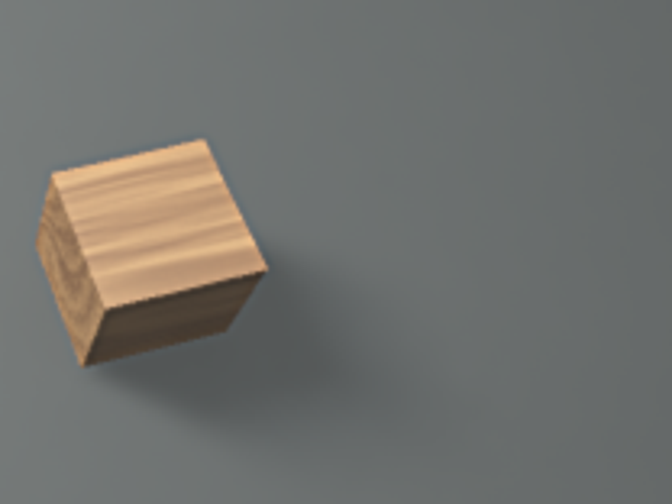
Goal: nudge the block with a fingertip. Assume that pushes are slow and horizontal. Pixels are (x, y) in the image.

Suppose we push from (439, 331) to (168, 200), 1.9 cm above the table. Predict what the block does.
It slides, and turns counterclockwise by about 25° (seen from above).
